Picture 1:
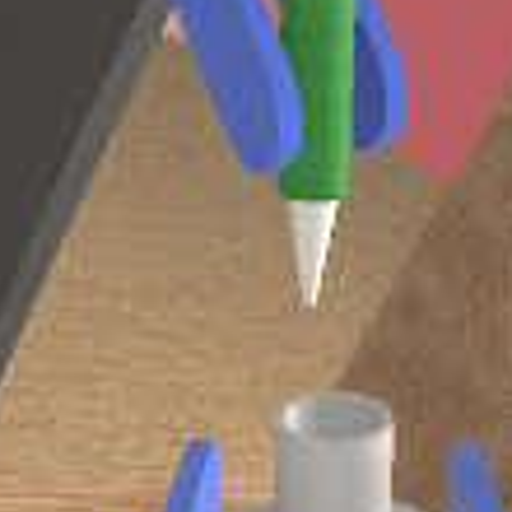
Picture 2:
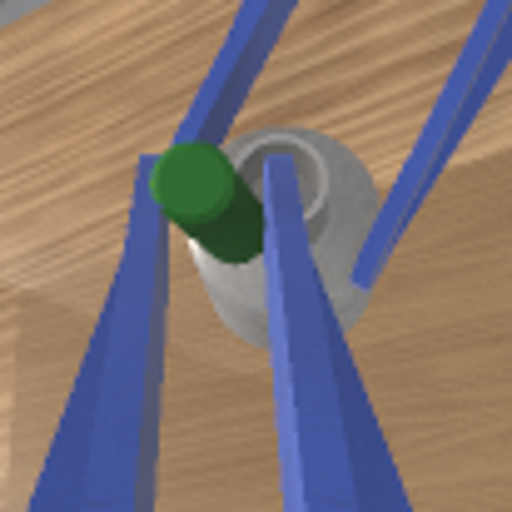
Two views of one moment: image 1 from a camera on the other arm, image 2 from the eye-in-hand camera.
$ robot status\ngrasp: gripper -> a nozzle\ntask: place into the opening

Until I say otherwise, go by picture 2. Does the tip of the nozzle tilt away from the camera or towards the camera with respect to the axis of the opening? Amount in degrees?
away, 5 degrees
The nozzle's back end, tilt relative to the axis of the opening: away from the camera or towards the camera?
towards
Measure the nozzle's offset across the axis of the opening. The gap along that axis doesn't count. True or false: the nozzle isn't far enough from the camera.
True
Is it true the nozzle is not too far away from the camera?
Yes
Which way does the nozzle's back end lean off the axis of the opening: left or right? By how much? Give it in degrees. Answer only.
left, 6 degrees
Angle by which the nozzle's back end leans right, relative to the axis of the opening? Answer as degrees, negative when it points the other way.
-6
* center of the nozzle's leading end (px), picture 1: (309, 306)
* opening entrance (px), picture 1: (333, 416)
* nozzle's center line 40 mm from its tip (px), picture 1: (316, 52)
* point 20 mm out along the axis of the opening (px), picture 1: (333, 292)
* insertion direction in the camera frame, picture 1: [0.00, 0.90, 0.44]
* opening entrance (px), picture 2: (278, 181)
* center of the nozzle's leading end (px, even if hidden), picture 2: (252, 247)
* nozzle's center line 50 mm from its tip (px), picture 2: (198, 188)
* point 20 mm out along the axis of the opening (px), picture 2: (274, 145)
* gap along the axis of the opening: 11.9 mm
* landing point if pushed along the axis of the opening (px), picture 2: (256, 264)
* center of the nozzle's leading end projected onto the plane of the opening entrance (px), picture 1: (309, 375)
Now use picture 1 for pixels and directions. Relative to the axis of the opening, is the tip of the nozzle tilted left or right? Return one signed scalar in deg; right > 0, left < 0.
-2
